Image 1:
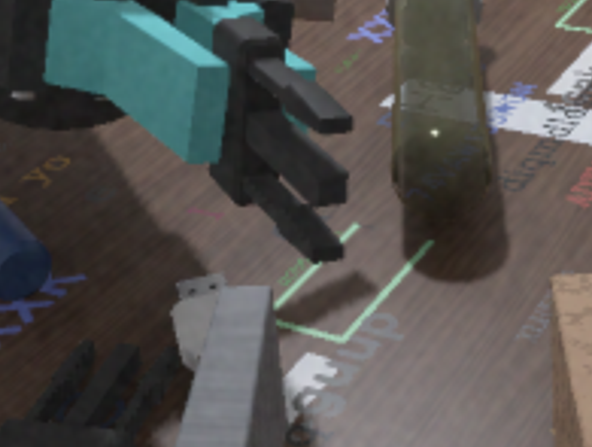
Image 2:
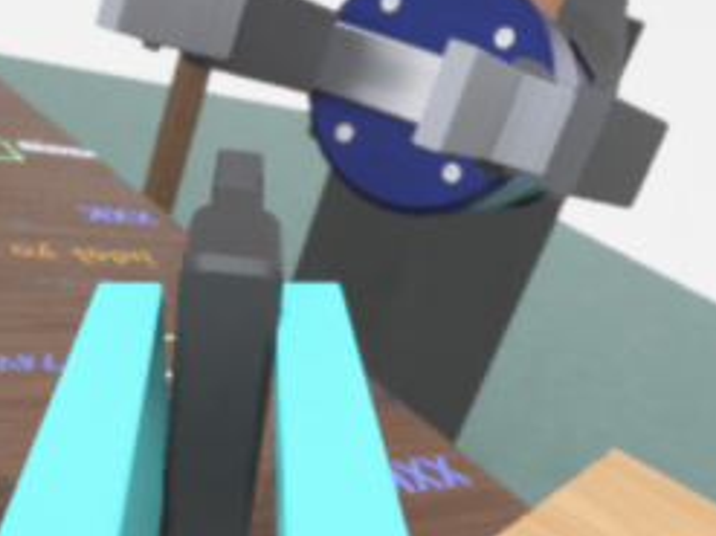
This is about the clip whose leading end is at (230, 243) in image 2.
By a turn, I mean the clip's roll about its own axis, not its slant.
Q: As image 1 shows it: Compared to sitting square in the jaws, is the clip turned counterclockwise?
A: Yes
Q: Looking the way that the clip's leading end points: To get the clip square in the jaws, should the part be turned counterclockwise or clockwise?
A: Counterclockwise
